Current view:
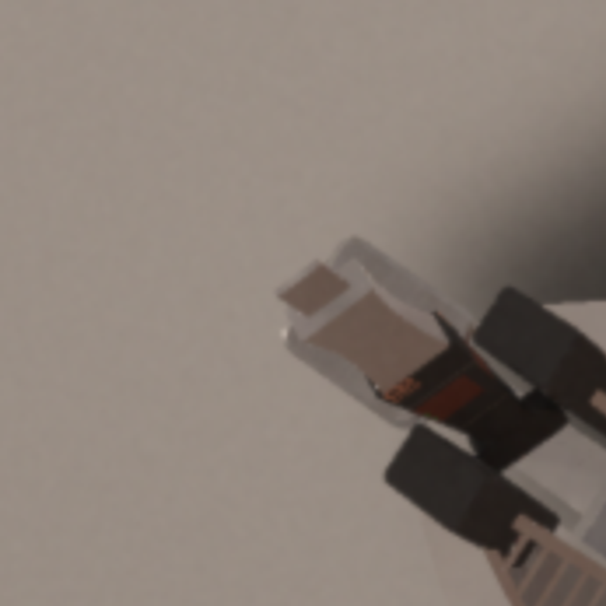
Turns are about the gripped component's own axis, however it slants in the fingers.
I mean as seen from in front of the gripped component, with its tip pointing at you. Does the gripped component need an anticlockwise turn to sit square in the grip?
yes

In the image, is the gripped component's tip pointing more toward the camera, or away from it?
toward

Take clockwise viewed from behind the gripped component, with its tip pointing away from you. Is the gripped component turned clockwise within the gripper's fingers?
no
